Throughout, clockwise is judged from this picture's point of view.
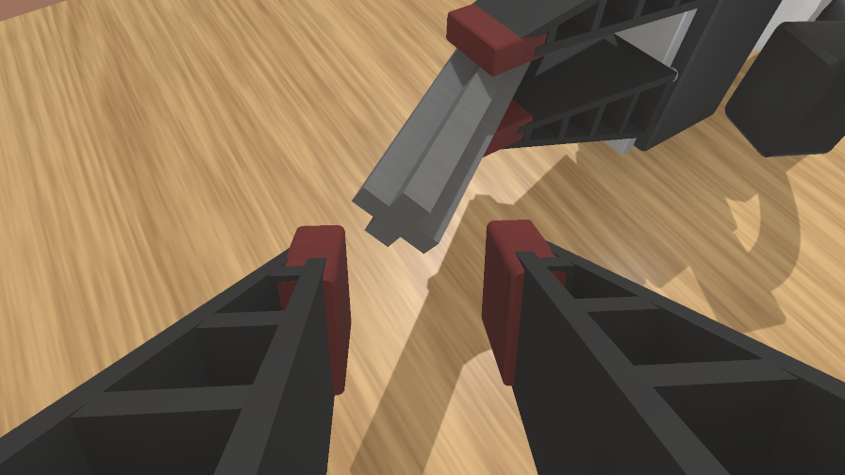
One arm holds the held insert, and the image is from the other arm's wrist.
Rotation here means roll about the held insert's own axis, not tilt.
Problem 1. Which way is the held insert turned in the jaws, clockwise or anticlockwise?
clockwise
